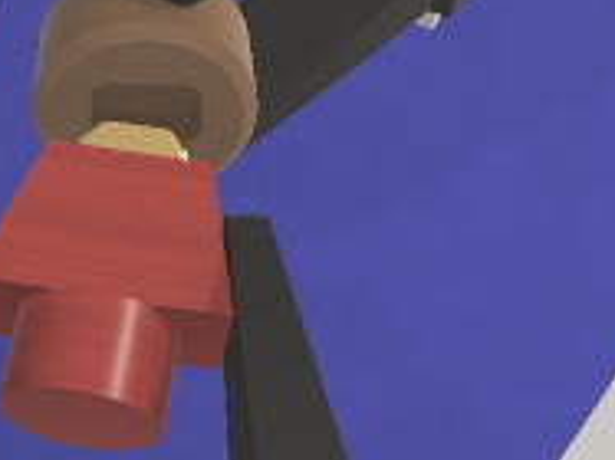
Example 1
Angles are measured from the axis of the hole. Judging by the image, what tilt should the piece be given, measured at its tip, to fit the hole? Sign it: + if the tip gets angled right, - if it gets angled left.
-9°

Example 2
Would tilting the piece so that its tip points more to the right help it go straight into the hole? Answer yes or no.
no

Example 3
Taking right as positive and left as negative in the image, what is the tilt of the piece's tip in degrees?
9°

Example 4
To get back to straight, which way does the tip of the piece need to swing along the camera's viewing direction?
Away from the camera

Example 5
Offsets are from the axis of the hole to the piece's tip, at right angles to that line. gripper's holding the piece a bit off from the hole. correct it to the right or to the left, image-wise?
to the right

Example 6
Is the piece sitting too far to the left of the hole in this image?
Yes

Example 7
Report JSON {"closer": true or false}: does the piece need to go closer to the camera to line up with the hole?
{"closer": false}
